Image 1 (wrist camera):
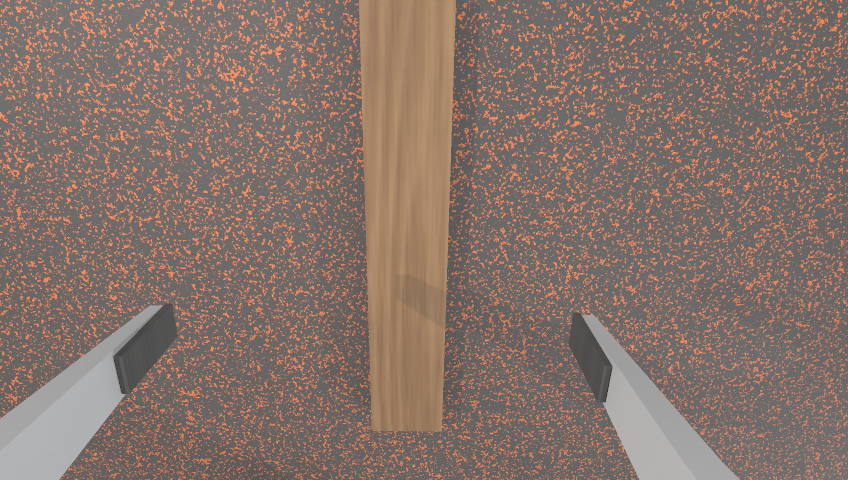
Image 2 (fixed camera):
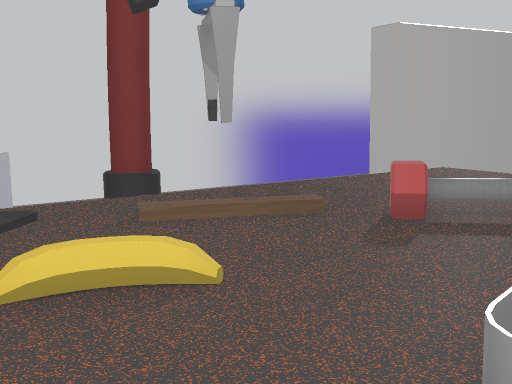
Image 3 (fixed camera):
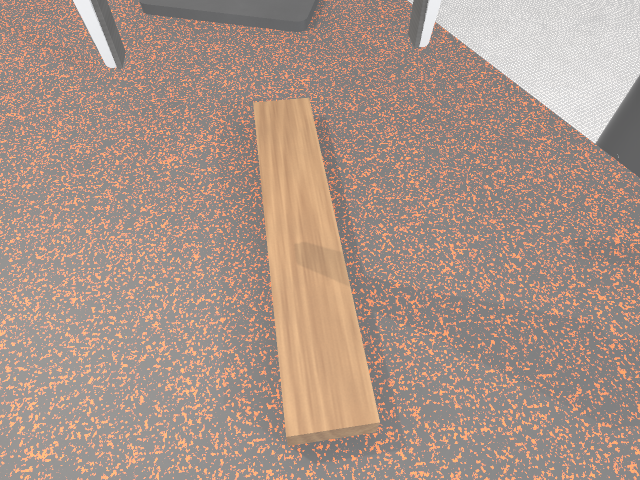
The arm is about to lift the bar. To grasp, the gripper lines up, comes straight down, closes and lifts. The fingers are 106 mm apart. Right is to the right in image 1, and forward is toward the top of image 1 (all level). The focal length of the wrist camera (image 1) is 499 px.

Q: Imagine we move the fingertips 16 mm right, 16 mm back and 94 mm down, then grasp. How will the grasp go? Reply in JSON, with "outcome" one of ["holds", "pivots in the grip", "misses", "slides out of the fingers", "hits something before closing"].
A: {"outcome": "holds"}

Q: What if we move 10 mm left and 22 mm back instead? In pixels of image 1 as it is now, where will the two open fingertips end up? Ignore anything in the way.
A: (153, 386) and (527, 393)

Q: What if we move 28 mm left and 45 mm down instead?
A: (153, 255) and (456, 262)

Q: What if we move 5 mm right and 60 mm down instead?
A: (259, 238) and (537, 245)

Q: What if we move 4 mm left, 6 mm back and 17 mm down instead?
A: (192, 307) and (539, 314)

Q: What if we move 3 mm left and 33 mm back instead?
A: (185, 420) and (547, 426)

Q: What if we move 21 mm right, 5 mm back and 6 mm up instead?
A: (250, 346) and (653, 354)

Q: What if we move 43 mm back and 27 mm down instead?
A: (232, 387) and (535, 393)
